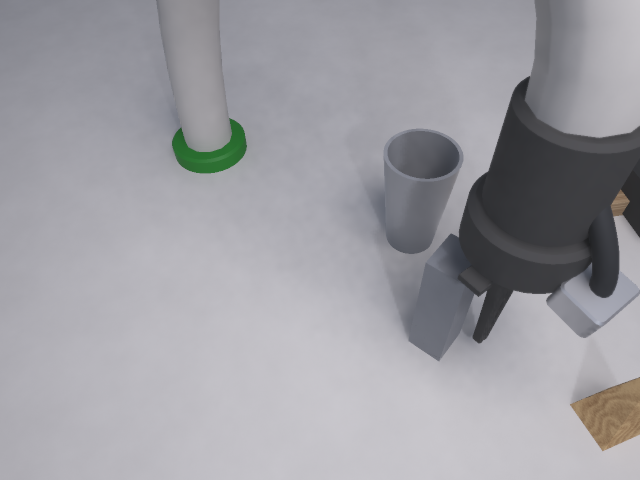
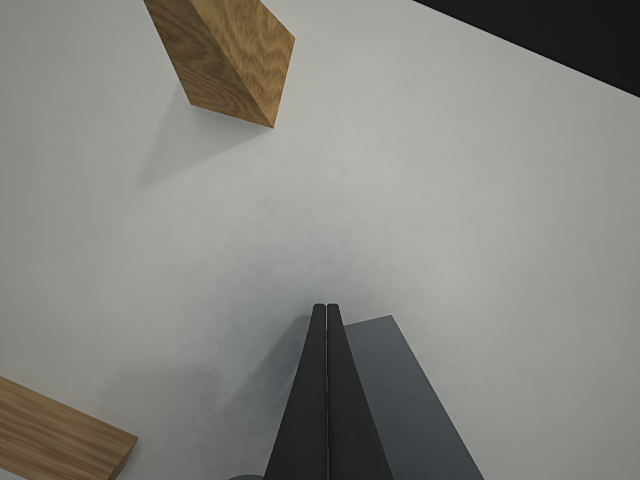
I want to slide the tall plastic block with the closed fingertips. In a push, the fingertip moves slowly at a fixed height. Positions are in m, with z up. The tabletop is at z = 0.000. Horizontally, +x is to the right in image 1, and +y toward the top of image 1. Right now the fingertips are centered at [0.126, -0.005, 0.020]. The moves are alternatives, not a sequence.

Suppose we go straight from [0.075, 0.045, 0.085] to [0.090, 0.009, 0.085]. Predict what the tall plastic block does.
It starts to tip over.

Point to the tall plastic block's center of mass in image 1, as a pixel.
[444, 302]

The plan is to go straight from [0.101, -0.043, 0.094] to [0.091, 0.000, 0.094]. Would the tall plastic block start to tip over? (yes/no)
yes
